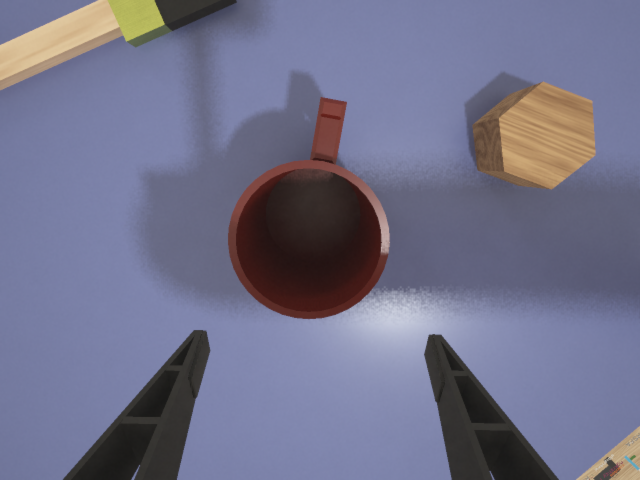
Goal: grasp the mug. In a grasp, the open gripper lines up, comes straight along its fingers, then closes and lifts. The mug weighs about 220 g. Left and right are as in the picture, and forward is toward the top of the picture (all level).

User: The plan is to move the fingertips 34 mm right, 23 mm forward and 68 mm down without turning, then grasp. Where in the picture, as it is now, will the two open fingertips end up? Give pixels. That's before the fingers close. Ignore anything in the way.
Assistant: (315, 235) and (463, 237)

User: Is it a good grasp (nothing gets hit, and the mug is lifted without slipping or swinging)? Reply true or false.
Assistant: true
